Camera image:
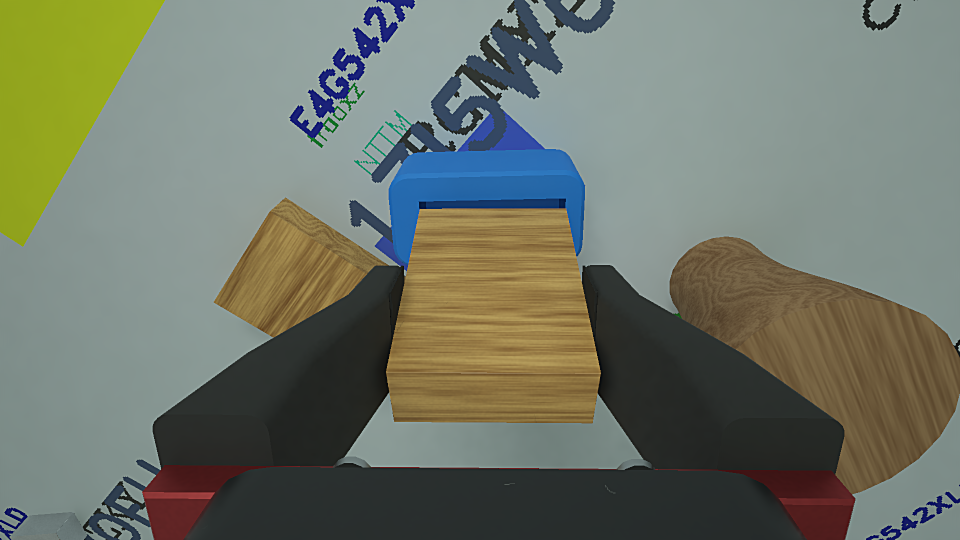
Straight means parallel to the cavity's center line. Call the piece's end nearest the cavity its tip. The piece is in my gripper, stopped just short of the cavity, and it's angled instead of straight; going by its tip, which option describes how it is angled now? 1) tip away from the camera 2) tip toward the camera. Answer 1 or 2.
2

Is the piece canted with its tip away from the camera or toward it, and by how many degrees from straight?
Tip toward the camera, 12°

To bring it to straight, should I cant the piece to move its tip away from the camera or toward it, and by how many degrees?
Tip away from the camera, 12°
